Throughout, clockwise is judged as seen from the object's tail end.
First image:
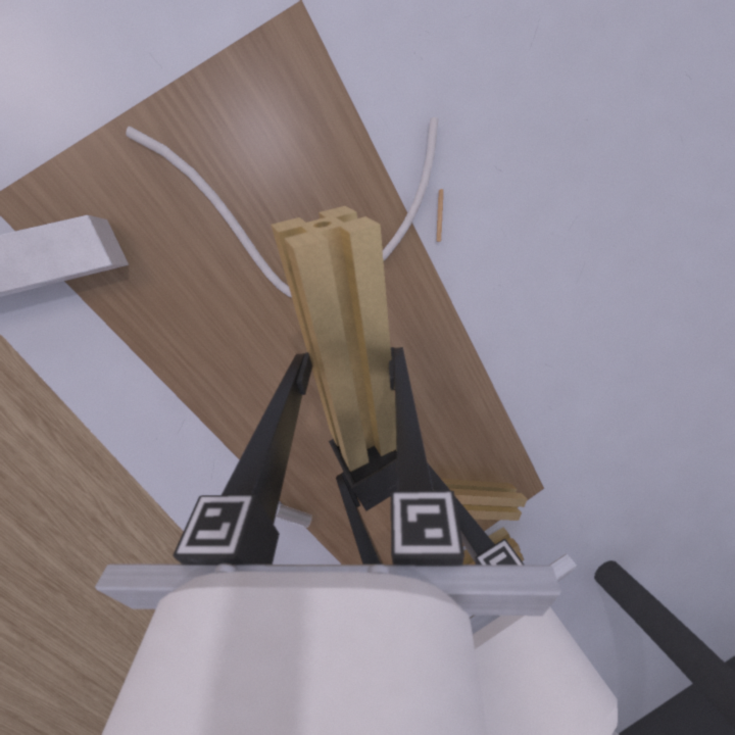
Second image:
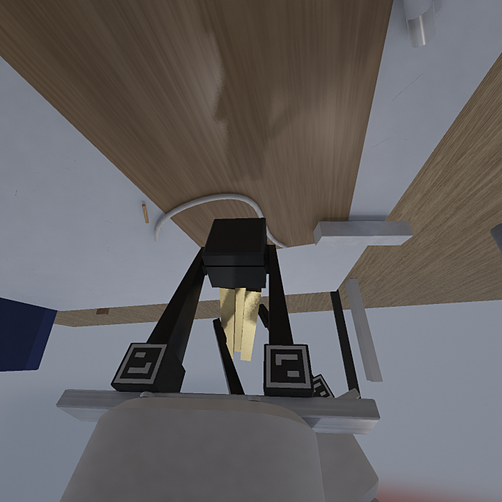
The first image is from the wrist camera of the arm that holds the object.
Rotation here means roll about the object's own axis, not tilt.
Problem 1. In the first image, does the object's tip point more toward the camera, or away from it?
away
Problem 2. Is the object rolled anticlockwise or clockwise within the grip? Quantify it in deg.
anticlockwise, 28 degrees
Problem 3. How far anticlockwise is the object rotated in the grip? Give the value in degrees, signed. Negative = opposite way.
28
